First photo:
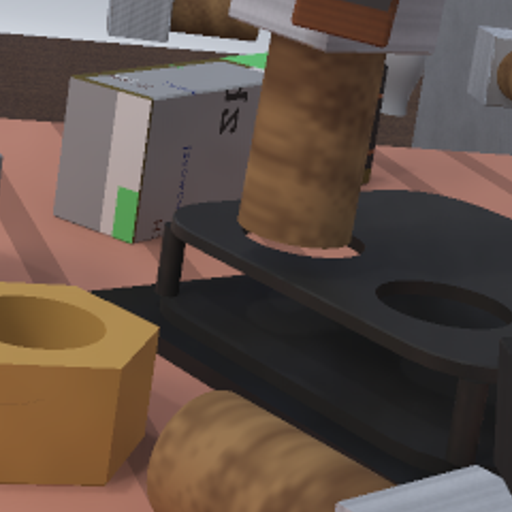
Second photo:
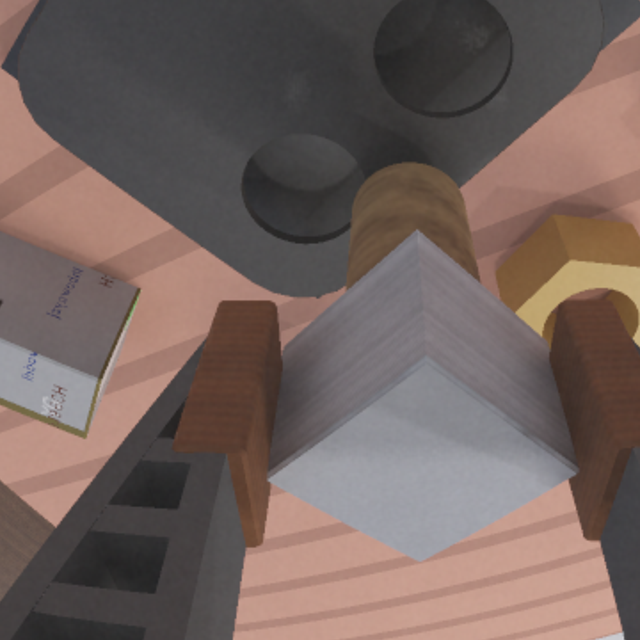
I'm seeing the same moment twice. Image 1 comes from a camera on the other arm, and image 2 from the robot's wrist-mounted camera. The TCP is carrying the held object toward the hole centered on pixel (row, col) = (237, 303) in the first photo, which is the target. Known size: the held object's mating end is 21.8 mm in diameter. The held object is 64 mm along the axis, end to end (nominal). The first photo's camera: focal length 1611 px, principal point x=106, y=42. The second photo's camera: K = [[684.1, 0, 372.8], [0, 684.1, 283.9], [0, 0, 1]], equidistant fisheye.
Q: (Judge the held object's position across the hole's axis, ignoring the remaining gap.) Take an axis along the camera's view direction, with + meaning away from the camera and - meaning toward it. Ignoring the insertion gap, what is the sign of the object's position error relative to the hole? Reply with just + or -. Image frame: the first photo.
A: -

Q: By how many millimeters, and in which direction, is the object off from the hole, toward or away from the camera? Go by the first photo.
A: 20.9 mm toward the camera

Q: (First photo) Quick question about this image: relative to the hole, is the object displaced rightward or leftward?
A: It's displaced leftward.

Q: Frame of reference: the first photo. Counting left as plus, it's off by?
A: 2.0 mm

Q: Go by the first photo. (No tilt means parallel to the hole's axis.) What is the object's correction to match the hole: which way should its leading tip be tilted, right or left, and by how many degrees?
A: Right, 1.7 degrees
